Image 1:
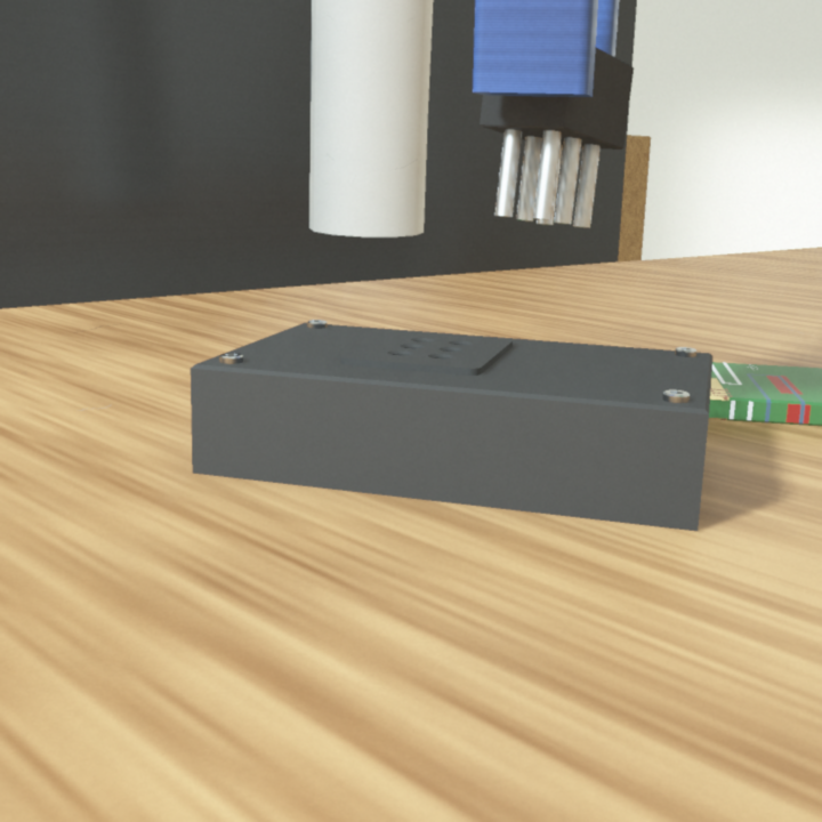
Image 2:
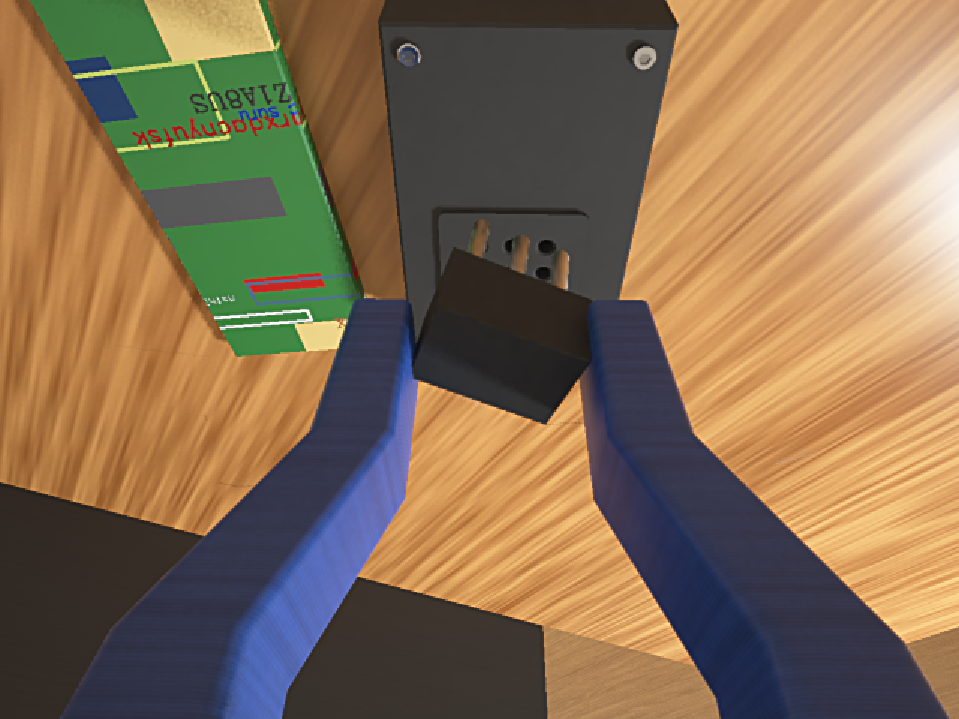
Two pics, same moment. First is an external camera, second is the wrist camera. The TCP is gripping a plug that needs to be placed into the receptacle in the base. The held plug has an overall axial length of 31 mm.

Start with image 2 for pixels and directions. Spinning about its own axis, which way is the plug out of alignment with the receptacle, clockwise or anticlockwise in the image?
It's out clockwise.
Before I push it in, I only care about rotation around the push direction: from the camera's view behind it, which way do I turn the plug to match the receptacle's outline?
Counterclockwise
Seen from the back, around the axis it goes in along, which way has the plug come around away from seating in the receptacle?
Clockwise
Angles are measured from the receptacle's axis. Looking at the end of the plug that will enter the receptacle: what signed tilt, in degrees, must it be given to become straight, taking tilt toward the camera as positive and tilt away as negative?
3°
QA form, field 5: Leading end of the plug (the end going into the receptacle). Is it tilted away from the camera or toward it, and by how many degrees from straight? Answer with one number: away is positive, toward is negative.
3°
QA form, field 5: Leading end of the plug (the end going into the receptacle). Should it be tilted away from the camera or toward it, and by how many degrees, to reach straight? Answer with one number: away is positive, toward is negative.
-3°
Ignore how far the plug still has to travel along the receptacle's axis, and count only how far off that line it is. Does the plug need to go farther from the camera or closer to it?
Farther from the camera, by 20.5 mm.
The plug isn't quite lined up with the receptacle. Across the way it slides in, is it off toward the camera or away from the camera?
toward
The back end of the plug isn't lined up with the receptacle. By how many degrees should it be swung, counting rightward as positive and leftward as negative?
+6°
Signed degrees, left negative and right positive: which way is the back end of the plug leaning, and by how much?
-6°
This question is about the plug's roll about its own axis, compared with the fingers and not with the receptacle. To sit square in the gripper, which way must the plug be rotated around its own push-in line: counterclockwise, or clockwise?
It must be rotated counterclockwise, by 21 degrees.
